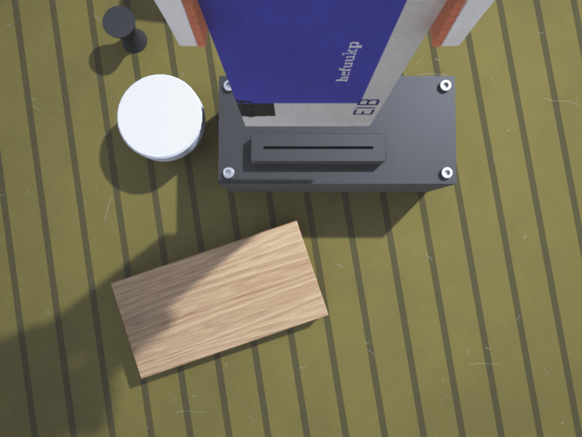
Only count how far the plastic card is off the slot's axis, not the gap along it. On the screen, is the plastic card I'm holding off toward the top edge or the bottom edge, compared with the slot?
top
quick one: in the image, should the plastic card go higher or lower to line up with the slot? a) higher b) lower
b
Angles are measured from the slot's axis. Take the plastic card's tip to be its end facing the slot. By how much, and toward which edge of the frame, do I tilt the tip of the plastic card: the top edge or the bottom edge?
3° toward the top edge
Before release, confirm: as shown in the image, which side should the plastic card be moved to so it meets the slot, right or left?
Right
